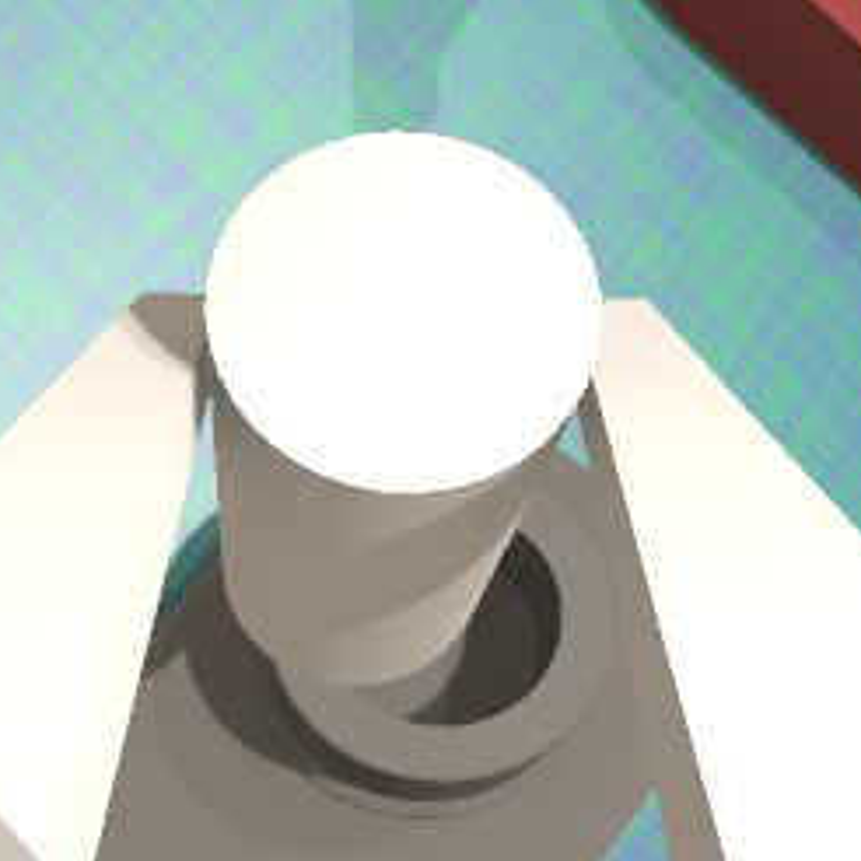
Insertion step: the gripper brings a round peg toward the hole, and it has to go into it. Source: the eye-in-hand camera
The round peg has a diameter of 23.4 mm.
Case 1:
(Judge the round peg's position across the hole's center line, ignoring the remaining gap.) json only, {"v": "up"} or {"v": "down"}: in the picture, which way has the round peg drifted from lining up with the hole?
{"v": "down"}

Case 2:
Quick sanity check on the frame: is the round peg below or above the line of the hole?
Below

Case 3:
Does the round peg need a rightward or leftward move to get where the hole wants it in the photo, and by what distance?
Rightward, 11.6 mm
